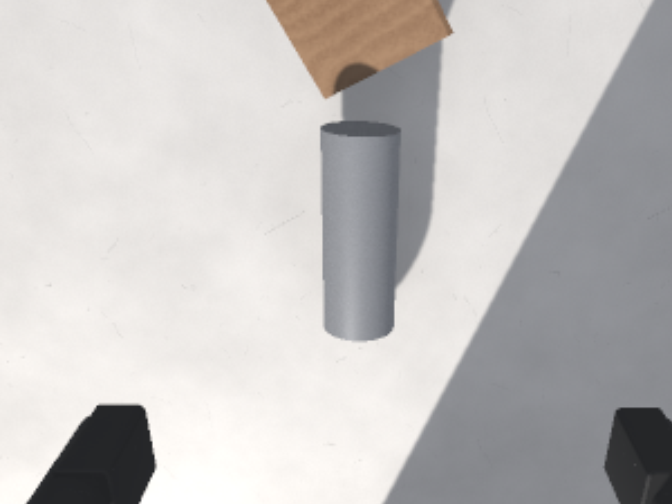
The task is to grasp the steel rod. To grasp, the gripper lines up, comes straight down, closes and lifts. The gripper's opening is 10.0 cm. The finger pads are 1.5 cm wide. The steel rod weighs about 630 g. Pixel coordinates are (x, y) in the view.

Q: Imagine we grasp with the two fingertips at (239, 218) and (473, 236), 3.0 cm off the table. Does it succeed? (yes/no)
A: no
